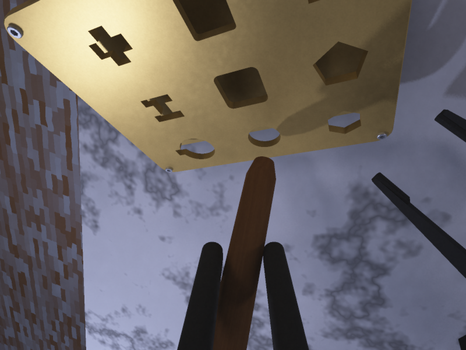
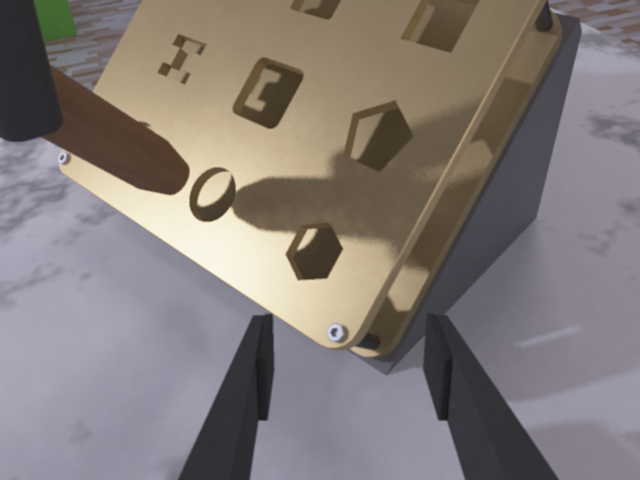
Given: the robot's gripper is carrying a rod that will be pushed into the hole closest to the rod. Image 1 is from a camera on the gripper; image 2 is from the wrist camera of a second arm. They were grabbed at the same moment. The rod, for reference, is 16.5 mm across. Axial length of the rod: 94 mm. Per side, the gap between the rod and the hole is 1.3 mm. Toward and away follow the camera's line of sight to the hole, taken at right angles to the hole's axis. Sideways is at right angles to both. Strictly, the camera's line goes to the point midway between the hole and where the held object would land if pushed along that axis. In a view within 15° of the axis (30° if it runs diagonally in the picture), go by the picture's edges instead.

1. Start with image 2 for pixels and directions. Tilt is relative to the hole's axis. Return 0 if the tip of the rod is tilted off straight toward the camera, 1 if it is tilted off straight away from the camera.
0
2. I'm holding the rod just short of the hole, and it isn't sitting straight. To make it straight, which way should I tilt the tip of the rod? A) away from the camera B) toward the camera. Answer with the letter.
A
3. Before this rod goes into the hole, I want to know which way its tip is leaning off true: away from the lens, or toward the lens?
Toward the lens
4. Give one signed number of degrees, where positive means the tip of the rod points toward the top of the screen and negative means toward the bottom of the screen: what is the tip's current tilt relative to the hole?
-3
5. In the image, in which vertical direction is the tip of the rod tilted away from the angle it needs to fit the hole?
Down
